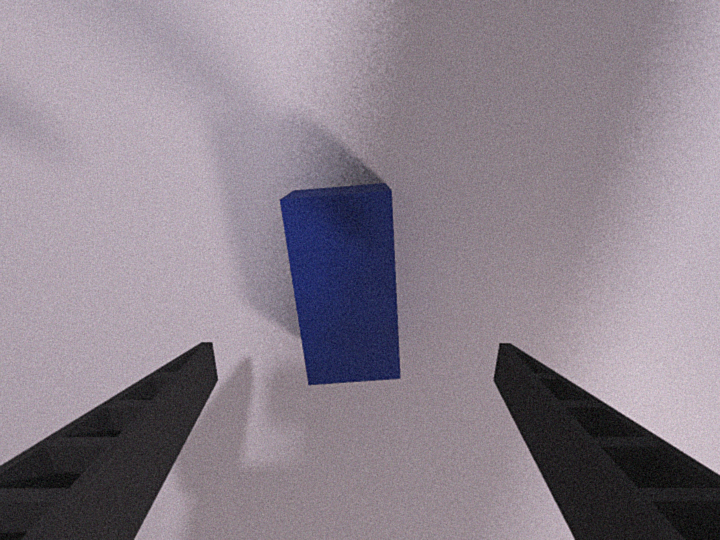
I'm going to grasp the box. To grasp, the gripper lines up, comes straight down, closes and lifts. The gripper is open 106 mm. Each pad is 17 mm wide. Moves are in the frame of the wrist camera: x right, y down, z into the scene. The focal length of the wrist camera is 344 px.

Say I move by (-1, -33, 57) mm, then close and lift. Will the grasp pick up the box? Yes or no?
Yes

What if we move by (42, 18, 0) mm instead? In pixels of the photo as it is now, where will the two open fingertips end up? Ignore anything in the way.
(327, 408) and (606, 408)

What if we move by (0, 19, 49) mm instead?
(255, 372) and (458, 373)

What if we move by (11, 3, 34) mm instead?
(269, 349) and (491, 350)

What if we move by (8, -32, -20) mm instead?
(212, 276) and (544, 278)
